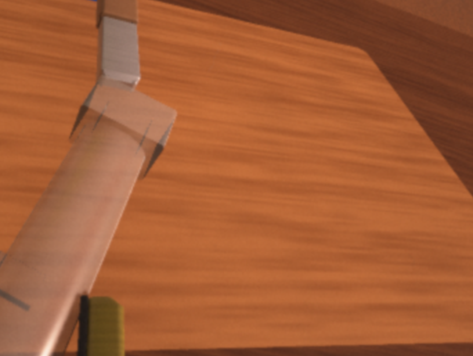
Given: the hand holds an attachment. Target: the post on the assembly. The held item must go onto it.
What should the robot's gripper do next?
Swing the attachment's rear end 21° right and 7° to the far side, pivoting on its leading end. Move the attachment 3.8 mm left and 1.9 mm to the far side. Then guide it straight on.
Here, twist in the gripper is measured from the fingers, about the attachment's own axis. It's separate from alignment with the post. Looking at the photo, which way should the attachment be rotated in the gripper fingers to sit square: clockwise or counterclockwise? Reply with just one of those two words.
counterclockwise
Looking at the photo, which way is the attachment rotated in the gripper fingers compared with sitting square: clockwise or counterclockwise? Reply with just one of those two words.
clockwise
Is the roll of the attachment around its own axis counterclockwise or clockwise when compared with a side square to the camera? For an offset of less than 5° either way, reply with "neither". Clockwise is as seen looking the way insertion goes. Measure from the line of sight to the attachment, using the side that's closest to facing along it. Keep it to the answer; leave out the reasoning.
neither
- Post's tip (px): (118, 84)
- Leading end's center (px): (130, 111)
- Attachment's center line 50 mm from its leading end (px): (59, 249)
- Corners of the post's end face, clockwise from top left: (103, 75), (137, 82), (131, 93), (98, 86)
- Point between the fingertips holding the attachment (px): (19, 301)
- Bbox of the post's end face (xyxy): [98, 75, 137, 93]
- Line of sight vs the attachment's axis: 47°
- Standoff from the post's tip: 13.8 mm
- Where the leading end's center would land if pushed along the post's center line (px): (128, 80)
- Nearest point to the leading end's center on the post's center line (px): (118, 115)
